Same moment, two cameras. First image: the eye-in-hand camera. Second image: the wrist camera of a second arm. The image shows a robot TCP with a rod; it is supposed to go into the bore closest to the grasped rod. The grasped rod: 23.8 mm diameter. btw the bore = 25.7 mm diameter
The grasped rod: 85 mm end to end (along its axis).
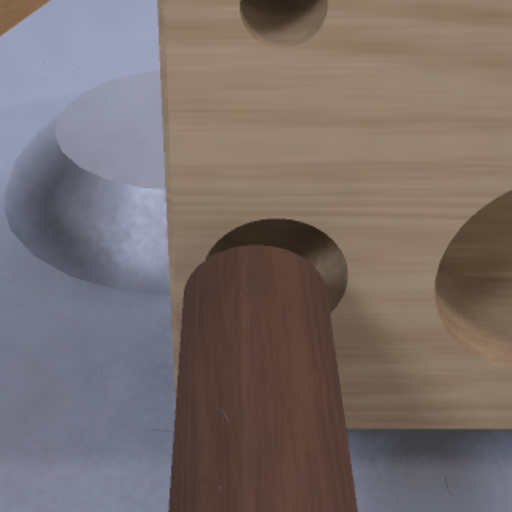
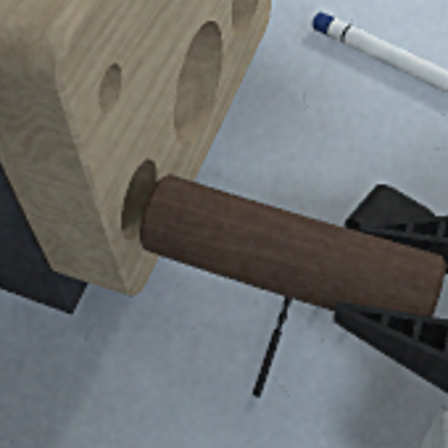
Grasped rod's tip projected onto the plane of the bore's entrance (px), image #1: (253, 269)
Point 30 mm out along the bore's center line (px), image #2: (233, 226)
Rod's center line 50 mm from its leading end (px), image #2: (316, 262)
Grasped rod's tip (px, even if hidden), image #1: (254, 293)
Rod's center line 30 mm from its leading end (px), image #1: (260, 450)
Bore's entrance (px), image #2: (139, 200)
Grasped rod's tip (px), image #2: (153, 211)
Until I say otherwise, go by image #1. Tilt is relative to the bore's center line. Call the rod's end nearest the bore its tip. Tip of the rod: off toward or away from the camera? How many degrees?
Toward, 4.6°
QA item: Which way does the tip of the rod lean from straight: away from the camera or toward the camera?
The tip leans 4.6° toward the camera.
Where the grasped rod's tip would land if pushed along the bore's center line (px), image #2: (133, 205)
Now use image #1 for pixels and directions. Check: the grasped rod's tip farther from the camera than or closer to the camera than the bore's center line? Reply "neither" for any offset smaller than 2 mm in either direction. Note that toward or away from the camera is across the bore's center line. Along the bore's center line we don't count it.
Closer
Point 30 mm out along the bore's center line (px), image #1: (284, 412)
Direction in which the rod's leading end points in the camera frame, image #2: [-0.95, -0.27, 0.18]
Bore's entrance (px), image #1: (274, 279)
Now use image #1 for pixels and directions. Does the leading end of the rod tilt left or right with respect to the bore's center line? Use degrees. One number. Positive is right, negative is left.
0.5
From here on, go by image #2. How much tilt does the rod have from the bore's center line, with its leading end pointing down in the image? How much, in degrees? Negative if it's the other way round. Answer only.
-2.4
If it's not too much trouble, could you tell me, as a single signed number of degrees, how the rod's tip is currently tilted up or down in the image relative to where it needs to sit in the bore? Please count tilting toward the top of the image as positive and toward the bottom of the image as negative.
+2.4°
